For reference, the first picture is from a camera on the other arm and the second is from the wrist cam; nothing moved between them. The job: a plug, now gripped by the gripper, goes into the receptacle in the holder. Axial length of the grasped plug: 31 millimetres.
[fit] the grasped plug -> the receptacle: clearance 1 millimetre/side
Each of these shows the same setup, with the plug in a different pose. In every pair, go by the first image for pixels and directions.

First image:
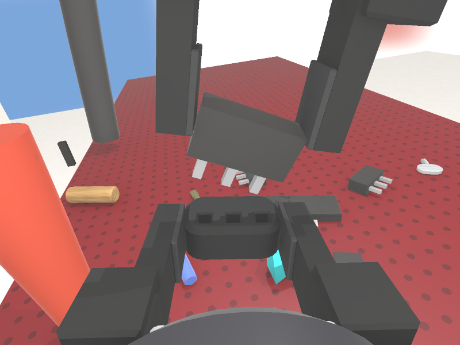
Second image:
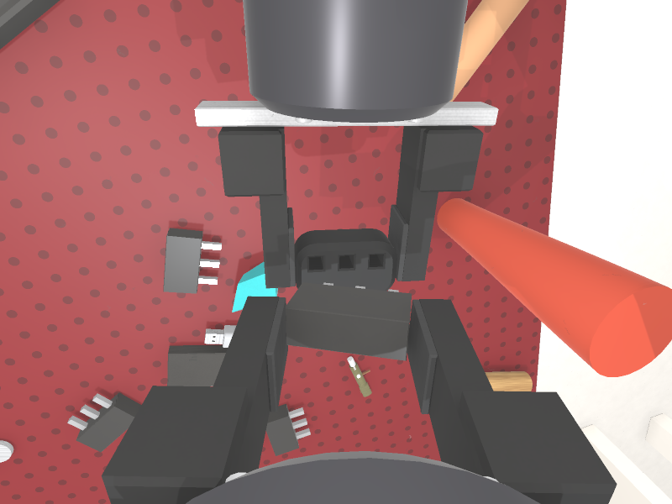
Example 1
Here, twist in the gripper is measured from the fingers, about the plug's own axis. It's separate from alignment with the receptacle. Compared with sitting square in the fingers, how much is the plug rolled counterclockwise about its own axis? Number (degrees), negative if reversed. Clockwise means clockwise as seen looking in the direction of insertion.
0
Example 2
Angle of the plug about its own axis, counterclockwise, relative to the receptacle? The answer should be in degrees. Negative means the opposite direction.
0
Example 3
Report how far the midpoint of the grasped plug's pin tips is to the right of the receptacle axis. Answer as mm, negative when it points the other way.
-3.3
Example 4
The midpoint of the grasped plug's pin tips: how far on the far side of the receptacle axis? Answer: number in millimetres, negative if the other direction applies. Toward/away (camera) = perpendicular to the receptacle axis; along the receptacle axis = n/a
4.9

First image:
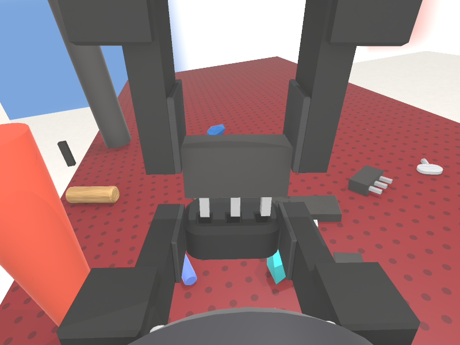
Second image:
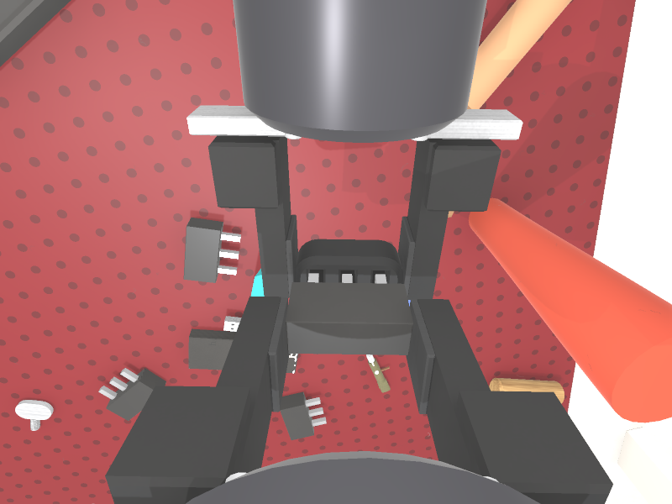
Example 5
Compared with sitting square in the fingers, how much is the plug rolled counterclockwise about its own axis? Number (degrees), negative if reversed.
0
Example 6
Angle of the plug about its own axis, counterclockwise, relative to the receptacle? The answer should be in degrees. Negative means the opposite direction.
0
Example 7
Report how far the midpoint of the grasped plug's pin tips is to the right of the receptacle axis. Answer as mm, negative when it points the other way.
0.6
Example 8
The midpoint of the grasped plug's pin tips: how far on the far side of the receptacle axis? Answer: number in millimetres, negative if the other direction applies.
-1.9

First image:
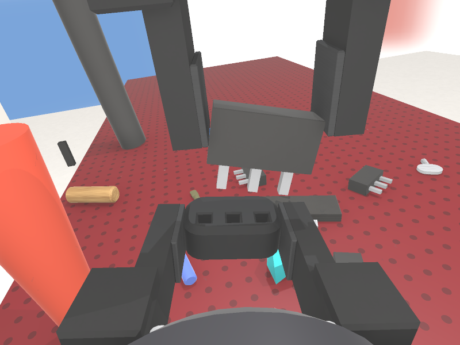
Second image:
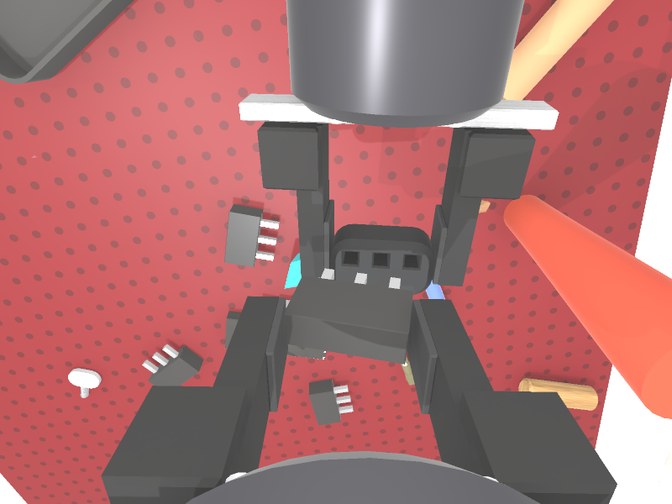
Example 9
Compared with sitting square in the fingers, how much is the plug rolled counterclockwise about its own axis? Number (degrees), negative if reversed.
1
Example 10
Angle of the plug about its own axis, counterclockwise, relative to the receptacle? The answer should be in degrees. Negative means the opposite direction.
0
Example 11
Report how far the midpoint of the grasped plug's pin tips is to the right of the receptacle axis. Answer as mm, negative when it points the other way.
7.0

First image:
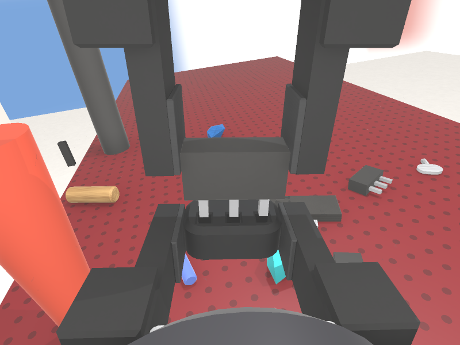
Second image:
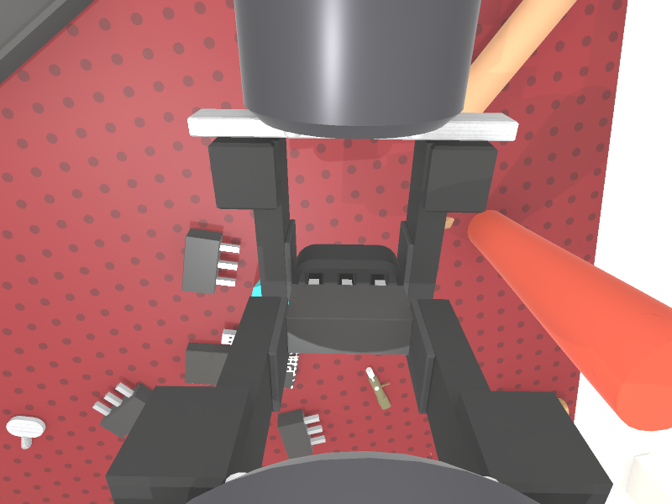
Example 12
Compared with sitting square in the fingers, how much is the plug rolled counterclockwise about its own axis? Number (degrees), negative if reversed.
0
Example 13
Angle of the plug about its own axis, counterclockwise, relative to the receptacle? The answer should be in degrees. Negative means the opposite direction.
0
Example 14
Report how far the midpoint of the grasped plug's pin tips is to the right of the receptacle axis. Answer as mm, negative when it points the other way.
0.0
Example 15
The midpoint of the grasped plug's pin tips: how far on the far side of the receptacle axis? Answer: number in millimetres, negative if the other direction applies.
0.0
